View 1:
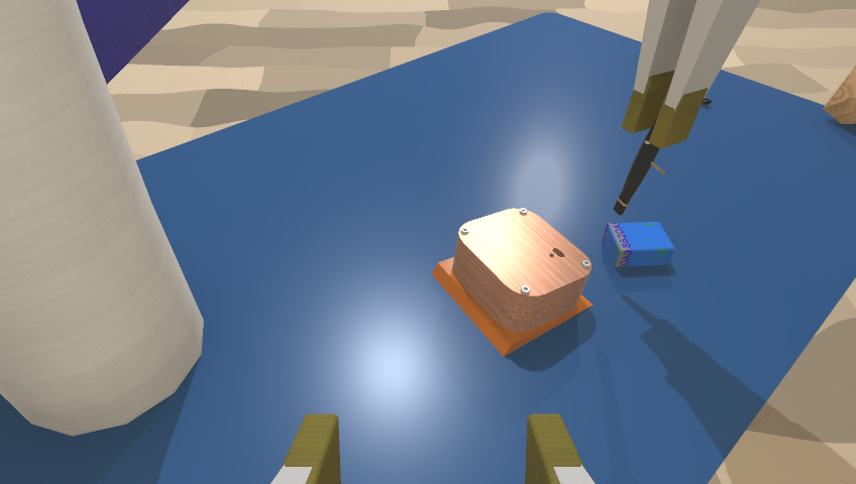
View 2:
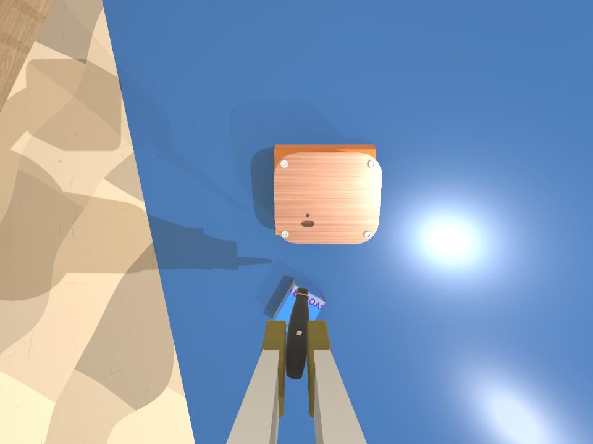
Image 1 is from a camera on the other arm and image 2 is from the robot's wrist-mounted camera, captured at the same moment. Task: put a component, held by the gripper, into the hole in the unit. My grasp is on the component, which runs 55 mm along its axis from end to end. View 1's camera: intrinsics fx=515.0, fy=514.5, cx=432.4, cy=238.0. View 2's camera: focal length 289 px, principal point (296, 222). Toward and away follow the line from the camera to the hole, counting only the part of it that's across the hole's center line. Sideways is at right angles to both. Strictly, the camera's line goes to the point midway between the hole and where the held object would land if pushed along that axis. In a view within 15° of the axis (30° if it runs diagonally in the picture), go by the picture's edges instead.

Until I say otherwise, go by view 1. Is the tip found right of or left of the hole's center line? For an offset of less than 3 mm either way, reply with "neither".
Right
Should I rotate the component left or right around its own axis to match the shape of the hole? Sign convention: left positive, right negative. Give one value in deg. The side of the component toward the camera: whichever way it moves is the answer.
-11
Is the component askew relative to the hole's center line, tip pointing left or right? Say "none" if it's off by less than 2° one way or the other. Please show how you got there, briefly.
Tip at (617, 211)
30 mm back along its center line: (645, 157)
If it were straight, that would be at (640, 156)
The difference has a component of 4.6 px right
At about 2.41 px/mm, that's 4.6 / 2.41 = 1.9 mm
Its tail end leans asin(1.9 / 30) = 4° that way, so its tip points left
Answer: Left
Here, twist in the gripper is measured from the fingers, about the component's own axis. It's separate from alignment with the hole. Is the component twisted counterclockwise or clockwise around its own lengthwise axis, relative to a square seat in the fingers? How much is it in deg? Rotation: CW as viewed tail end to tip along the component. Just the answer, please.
Clockwise, 11°
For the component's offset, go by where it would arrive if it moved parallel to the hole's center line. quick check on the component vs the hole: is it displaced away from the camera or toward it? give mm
away from the camera, 24.7 mm
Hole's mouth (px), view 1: (558, 252)
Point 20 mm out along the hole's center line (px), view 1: (570, 218)
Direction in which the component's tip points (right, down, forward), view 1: [-0.17, 0.75, 0.63]
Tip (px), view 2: (302, 290)
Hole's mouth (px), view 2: (307, 223)
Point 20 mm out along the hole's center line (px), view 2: (308, 233)
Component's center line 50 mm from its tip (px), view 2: (295, 364)
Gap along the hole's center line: 16.2 mm
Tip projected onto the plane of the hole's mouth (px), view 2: (302, 277)
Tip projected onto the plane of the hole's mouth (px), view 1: (606, 237)
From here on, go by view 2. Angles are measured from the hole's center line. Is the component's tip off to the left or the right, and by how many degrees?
The right, 3°
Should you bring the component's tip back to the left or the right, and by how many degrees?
The left, 3°
